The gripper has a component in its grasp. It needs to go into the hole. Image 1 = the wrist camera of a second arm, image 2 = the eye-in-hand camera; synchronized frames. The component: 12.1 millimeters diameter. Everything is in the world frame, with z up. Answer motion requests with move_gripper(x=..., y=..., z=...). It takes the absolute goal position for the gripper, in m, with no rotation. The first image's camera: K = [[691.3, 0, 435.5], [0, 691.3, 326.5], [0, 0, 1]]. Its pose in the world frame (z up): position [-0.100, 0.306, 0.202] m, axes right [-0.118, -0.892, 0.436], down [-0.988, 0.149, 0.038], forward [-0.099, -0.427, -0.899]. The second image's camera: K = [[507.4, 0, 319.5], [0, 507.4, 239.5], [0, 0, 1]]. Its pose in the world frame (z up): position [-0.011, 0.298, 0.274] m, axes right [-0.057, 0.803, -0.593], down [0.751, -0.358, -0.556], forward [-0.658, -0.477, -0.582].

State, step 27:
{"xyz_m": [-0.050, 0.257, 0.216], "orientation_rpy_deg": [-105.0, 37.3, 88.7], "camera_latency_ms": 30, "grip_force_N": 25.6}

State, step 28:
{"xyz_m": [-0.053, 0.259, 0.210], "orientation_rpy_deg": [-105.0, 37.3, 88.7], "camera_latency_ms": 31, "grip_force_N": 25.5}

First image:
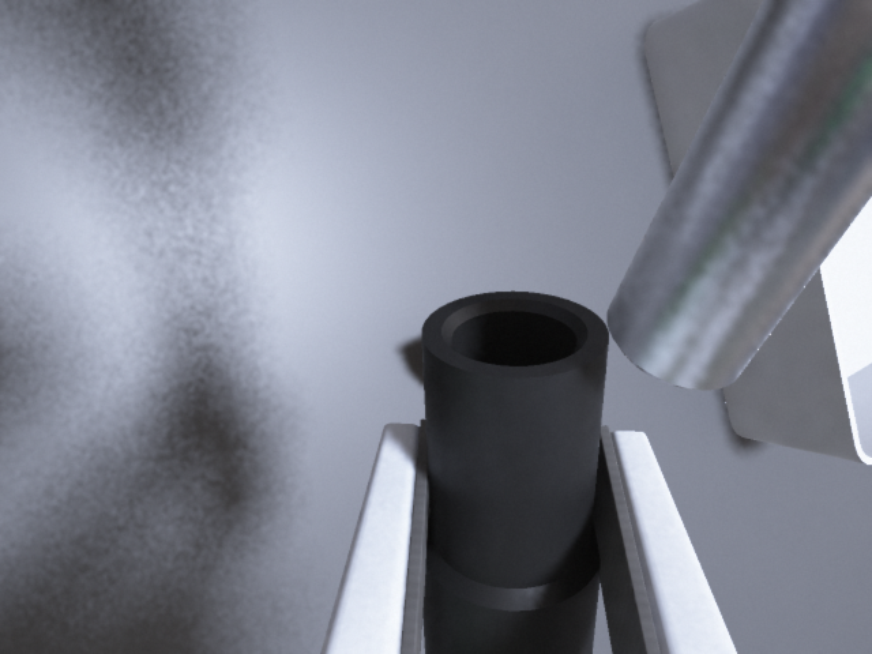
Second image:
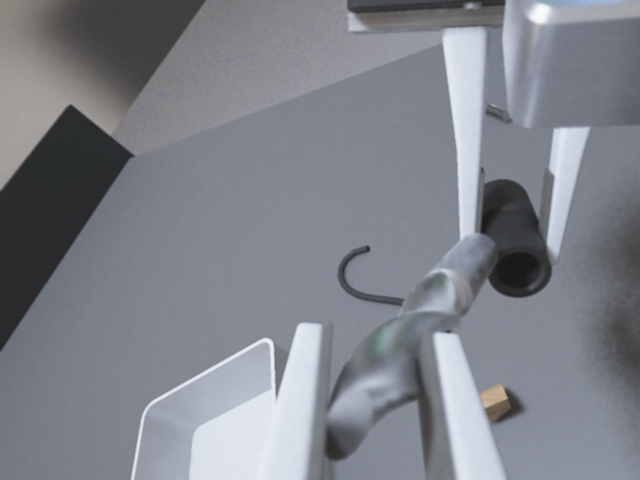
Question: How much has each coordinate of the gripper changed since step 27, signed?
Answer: [-0.003, 0.002, -0.006]
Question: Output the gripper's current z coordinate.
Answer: 0.210
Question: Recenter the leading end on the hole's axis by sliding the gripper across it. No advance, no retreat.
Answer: move_gripper(x=-0.049, y=0.267, z=0.198)
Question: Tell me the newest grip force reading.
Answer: 25.5 N
